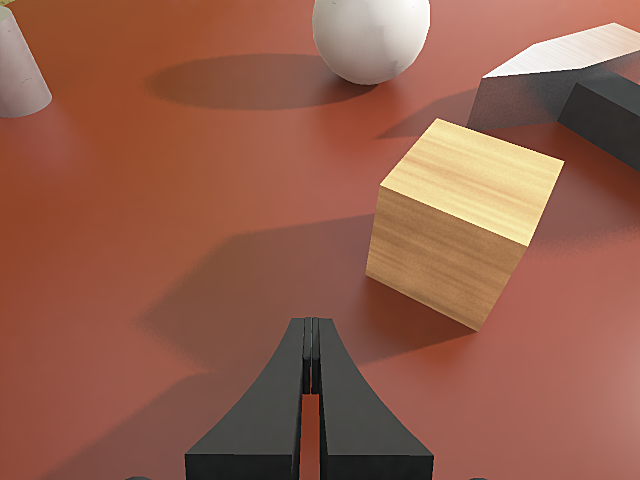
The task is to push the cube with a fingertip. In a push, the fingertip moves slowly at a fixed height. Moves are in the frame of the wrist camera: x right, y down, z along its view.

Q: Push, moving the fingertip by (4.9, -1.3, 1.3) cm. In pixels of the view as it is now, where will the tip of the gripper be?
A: (465, 282)

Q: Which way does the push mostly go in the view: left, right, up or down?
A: right

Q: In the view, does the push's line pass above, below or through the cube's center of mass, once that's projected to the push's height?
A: Below it

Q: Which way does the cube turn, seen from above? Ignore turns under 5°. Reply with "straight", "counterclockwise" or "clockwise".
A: counterclockwise

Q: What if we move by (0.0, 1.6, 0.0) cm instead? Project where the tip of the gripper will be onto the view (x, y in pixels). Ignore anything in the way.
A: (311, 387)
